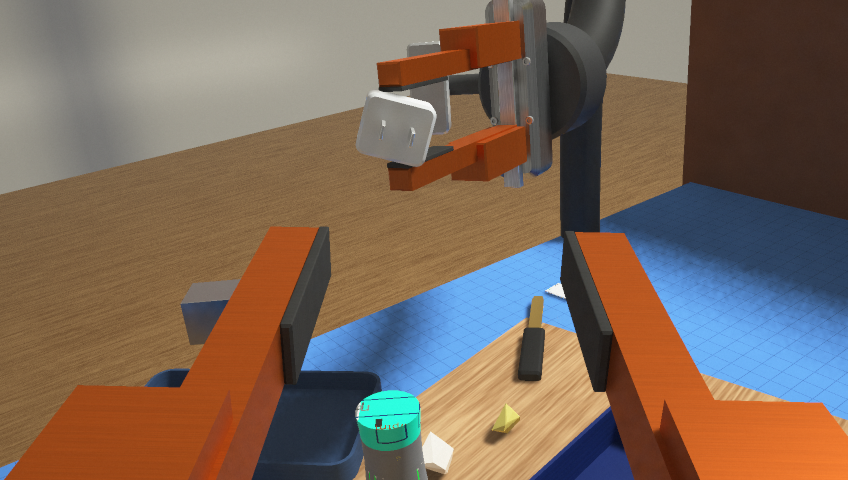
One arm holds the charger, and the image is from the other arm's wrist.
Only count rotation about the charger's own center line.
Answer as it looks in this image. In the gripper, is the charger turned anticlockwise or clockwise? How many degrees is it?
Clockwise, 20.0°
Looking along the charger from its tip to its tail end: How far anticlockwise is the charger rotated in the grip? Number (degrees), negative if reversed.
-20.0
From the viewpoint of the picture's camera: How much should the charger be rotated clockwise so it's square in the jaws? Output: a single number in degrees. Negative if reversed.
-20.0
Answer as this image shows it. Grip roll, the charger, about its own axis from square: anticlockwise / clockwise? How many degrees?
Clockwise, 20.0°
